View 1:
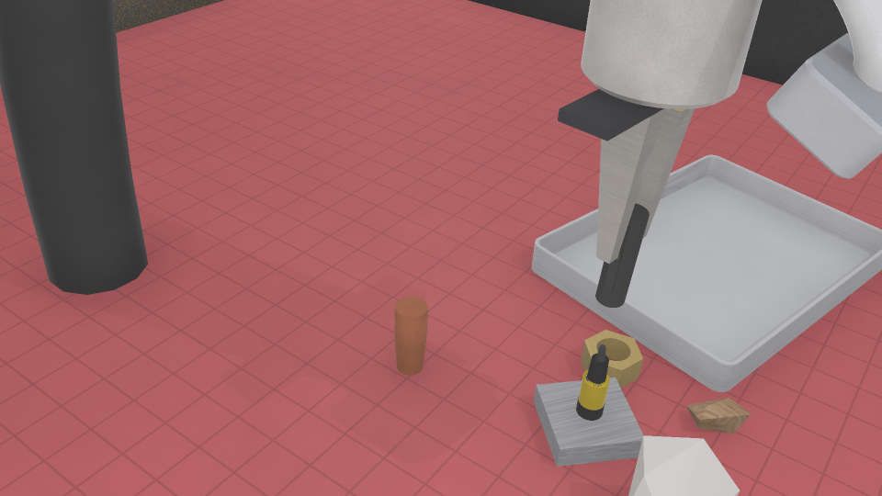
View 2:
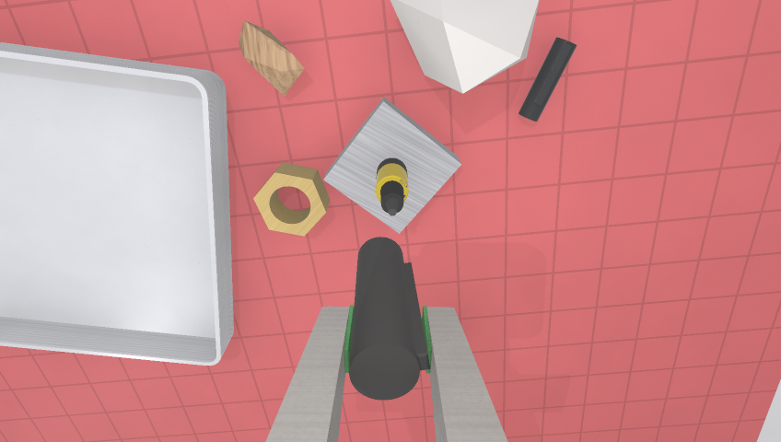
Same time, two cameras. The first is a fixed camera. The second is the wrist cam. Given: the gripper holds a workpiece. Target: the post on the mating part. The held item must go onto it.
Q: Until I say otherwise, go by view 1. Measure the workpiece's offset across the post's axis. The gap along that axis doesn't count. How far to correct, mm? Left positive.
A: -1.6 mm
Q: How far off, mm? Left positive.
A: 1.6 mm
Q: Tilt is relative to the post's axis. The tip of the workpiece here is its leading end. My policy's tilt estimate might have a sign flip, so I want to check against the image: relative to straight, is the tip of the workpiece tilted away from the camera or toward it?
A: The tip is tilted away from the camera.
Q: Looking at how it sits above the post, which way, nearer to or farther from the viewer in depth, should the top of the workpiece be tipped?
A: Away from the viewer
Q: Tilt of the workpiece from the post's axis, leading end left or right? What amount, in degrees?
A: 2.4° left
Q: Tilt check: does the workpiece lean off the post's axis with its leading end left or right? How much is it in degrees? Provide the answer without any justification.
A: 2.4° left
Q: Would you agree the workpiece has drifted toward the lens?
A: No
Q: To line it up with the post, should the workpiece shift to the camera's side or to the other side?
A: the camera's side
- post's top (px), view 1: (603, 346)
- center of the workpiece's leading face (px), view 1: (610, 298)
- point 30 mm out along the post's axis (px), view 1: (612, 302)
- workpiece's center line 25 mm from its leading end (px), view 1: (620, 261)
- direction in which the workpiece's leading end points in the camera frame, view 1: [-0.06, 0.78, 0.63]
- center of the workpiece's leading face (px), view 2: (380, 257)
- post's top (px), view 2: (392, 212)
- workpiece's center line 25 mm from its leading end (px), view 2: (381, 296)
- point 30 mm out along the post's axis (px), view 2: (392, 249)
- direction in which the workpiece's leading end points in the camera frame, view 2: [-0.04, -0.37, 0.93]
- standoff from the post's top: 28.4 mm
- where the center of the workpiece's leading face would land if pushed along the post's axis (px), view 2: (381, 221)
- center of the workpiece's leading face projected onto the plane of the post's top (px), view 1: (601, 339)
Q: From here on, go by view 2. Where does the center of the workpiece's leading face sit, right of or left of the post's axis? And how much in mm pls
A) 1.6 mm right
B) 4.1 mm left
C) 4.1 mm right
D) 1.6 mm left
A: B
